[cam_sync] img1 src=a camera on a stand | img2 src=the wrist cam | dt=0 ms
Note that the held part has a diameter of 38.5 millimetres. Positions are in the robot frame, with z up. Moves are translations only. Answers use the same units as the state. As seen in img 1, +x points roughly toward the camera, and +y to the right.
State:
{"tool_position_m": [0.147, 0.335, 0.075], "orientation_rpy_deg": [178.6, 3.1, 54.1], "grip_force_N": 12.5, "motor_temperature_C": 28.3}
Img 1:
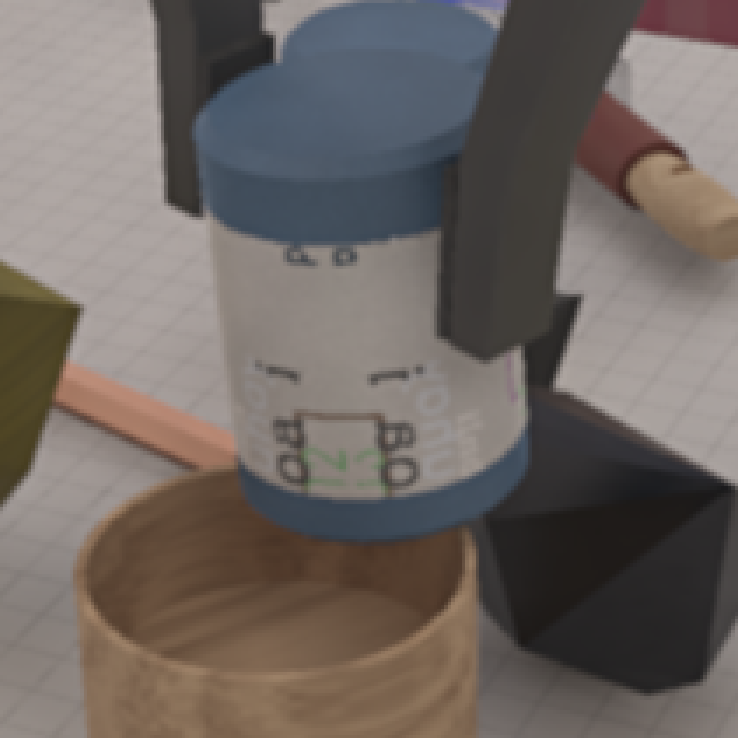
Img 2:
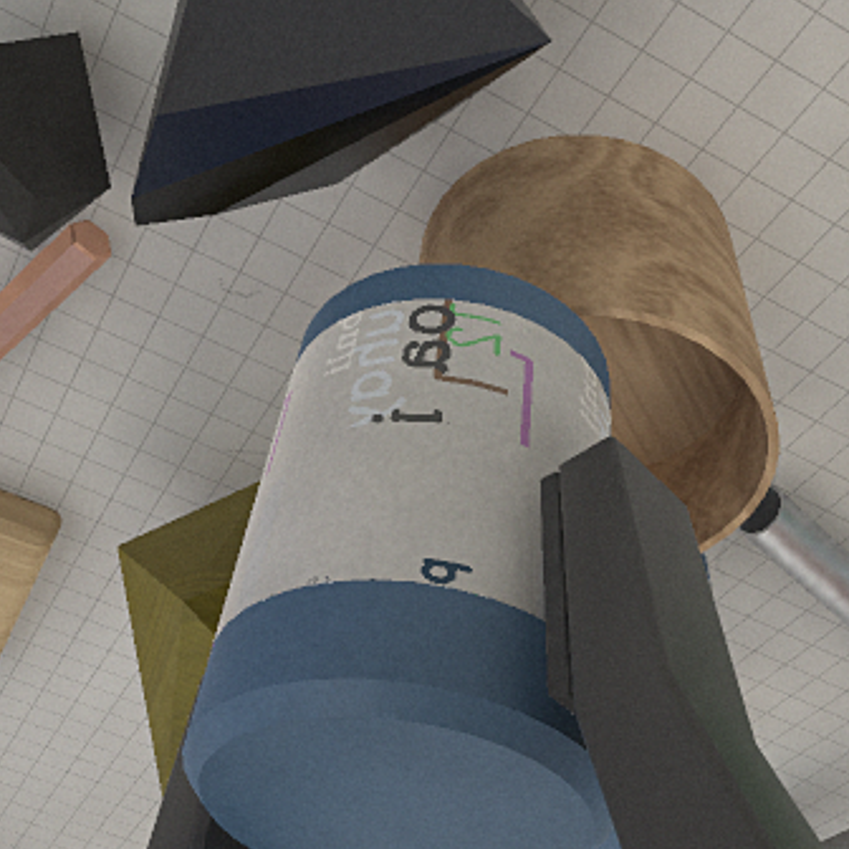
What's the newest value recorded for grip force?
12.5 N

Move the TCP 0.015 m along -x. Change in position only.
[-0.015, 0.000, 0.000]

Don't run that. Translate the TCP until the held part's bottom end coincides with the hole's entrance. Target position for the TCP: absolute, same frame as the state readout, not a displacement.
[0.167, 0.324, 0.074]
